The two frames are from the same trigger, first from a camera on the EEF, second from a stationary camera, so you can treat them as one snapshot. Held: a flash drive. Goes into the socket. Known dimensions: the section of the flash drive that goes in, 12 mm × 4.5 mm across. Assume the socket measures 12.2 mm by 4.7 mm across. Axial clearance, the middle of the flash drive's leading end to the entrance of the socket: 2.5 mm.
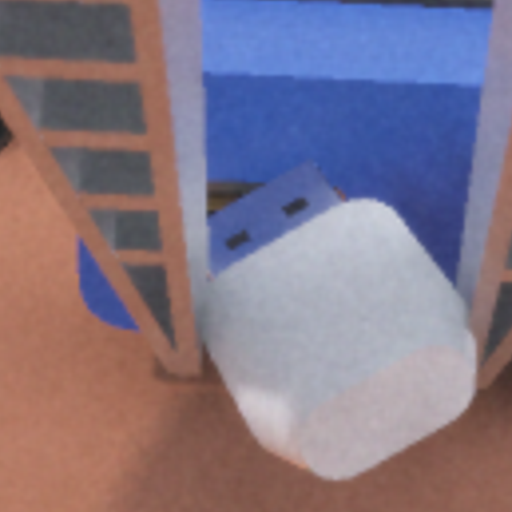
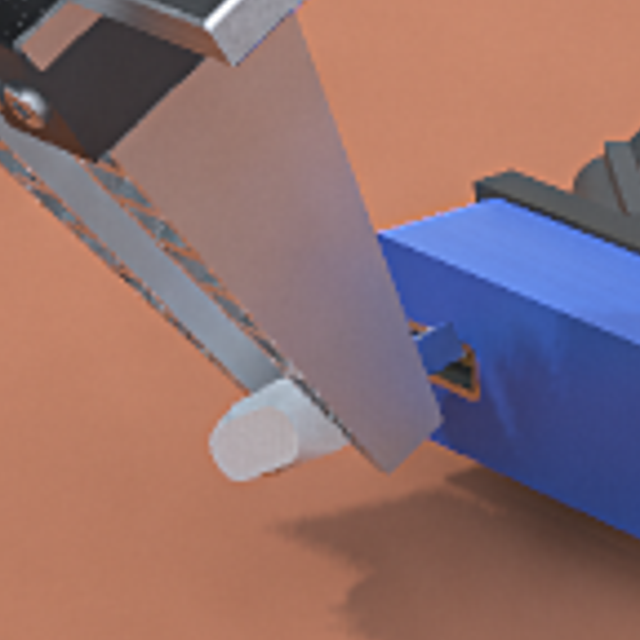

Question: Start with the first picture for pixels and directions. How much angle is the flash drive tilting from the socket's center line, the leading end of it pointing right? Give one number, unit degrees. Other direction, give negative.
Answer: -19.3
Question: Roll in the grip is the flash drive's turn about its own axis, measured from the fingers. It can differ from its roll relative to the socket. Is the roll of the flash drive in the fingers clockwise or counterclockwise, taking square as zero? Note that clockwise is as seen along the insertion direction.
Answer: Counterclockwise
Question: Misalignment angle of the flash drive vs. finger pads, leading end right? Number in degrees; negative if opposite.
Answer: -19.4
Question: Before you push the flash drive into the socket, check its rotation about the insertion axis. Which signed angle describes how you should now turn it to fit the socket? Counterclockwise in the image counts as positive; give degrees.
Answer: -26.6°
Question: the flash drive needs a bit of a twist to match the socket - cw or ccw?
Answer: cw
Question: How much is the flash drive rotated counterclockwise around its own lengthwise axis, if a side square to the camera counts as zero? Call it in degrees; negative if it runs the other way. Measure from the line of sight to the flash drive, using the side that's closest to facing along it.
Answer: -4.4
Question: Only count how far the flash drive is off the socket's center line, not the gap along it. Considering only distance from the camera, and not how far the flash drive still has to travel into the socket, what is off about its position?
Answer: It is too close to the camera
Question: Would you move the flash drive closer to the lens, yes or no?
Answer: No
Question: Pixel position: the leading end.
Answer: (258, 214)
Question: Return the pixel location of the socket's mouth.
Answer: (259, 219)
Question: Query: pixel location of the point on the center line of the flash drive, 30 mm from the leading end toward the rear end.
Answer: (377, 398)
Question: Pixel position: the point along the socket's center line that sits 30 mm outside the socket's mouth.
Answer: (236, 408)
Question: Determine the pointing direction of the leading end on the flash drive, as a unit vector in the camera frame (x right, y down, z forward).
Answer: [-0.29, -0.55, 0.78]
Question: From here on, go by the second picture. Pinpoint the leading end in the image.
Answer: (423, 352)
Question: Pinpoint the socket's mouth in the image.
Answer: (443, 360)
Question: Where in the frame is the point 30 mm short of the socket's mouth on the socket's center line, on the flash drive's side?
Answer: (224, 428)
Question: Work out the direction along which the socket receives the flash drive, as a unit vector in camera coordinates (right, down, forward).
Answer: [0.82, -0.29, 0.50]
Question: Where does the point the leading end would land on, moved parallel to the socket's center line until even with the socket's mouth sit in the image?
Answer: (441, 346)
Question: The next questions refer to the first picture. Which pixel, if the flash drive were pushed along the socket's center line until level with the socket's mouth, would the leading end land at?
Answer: (259, 200)
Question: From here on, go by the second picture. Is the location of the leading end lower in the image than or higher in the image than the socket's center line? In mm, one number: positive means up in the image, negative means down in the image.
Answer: 2
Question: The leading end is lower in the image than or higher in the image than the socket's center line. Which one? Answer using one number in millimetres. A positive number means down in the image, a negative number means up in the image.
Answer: -2
